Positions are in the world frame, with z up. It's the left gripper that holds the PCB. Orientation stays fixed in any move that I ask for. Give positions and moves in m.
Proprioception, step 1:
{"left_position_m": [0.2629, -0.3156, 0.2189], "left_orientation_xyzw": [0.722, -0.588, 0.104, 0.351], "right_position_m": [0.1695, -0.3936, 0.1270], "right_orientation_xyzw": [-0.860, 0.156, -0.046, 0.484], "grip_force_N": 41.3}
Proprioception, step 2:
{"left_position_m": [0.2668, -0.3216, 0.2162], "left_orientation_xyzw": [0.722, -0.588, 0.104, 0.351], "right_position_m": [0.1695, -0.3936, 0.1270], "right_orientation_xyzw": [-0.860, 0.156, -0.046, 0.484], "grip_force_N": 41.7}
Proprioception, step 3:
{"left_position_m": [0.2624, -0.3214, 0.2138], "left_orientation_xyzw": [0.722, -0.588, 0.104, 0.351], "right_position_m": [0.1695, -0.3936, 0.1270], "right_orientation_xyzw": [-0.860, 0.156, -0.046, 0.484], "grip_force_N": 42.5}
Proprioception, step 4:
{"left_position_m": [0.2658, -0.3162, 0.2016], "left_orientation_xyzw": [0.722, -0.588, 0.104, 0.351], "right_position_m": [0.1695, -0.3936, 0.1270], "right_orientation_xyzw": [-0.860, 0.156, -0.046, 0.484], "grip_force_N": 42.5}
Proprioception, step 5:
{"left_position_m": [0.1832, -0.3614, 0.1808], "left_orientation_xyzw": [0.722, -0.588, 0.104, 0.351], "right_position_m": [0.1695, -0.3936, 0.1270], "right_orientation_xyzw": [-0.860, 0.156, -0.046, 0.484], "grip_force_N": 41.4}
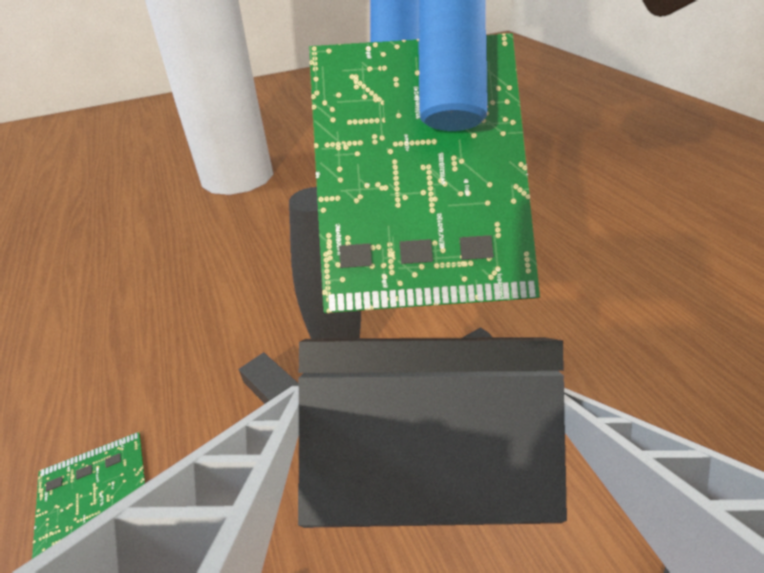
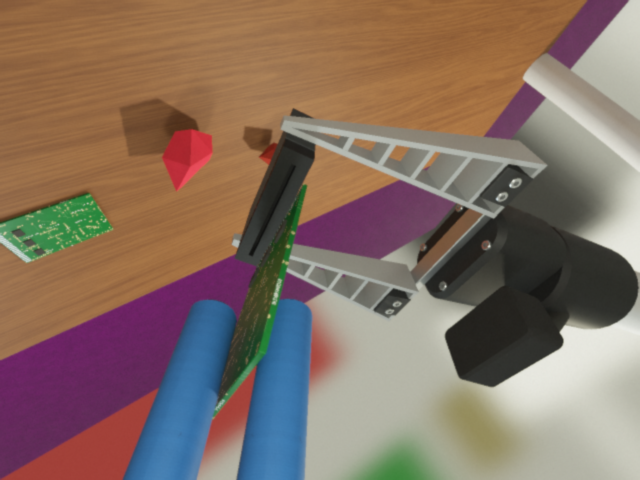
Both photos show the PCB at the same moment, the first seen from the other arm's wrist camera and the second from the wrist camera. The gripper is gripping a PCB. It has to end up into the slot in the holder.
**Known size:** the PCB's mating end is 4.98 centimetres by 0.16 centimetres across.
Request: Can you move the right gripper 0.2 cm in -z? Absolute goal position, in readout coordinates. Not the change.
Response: [0.1695, -0.3936, 0.1250]
